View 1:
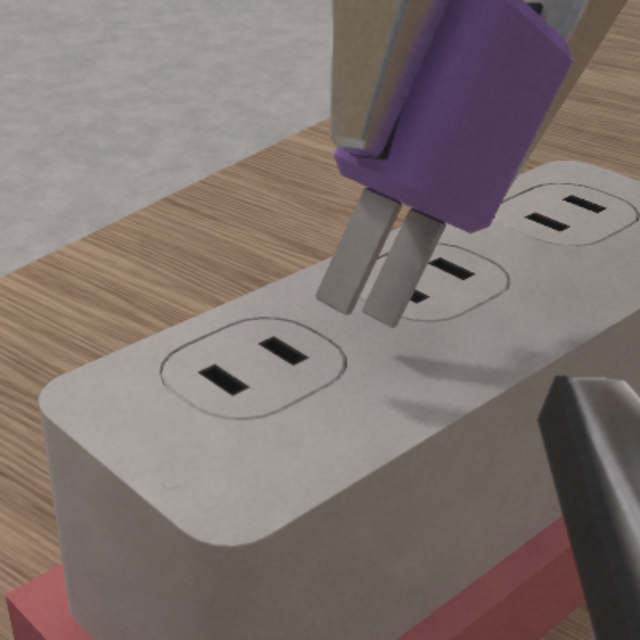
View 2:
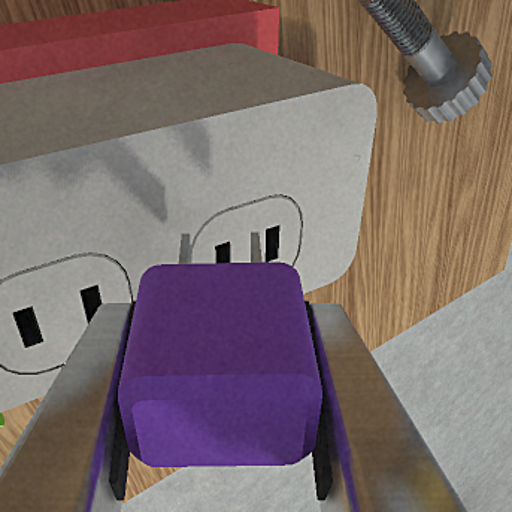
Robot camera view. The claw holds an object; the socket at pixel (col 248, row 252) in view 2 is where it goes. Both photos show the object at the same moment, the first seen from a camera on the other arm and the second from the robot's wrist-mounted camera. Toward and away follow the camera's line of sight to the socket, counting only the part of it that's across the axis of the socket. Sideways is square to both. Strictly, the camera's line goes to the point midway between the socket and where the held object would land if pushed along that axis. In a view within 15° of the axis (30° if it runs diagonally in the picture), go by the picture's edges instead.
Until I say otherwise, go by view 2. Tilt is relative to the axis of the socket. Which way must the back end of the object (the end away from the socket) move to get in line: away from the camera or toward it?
Away from the camera

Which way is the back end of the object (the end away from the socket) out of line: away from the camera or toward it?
Toward it

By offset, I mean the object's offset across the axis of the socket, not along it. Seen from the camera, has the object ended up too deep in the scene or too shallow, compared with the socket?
Too shallow

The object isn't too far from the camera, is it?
No, it isn't.

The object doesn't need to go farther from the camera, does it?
Yes, it does.

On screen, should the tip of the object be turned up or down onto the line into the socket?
down

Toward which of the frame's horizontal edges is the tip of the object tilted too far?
Toward the top edge

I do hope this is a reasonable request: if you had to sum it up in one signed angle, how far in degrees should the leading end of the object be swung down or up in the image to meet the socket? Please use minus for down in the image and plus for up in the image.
-22°
